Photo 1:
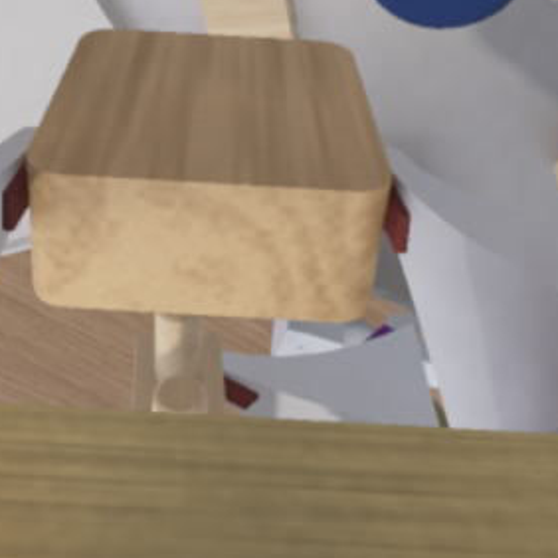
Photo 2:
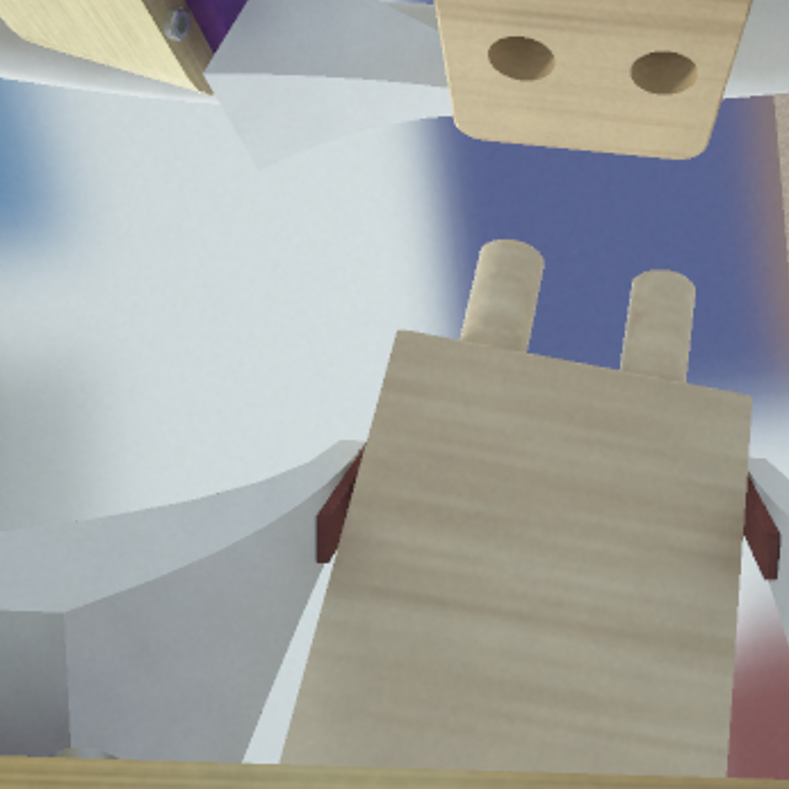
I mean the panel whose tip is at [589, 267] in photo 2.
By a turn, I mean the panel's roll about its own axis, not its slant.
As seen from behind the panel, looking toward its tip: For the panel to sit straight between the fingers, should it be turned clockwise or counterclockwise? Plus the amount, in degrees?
Counterclockwise, 5 degrees

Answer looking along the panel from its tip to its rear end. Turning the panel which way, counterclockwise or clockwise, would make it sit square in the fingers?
Clockwise

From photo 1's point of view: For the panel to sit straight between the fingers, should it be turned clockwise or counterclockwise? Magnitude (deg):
Clockwise, 5 degrees
